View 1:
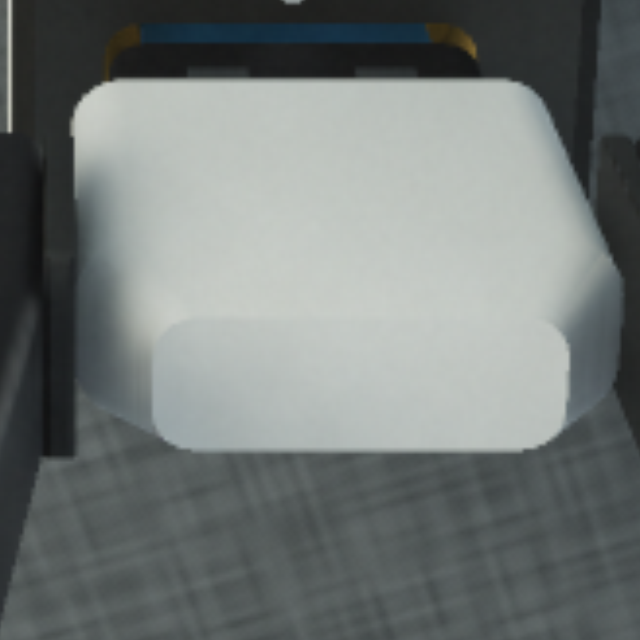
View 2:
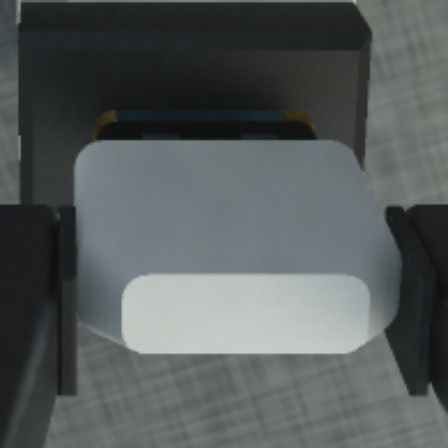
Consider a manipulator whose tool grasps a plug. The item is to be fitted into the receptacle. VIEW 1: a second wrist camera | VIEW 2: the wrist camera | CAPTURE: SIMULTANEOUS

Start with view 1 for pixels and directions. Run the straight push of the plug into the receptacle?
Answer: Yes. It's lined up and straight, so guide it straight in.
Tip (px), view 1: (293, 84)
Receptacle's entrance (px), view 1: (290, 69)
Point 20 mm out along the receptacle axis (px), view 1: (319, 196)
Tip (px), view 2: (205, 145)
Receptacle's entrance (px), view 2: (203, 137)
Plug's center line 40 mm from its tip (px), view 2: (244, 311)
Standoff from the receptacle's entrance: 2.7 mm
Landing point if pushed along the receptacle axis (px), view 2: (203, 137)
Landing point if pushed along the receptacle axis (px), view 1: (289, 69)
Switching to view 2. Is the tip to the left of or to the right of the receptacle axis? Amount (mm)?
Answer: 0.0 mm
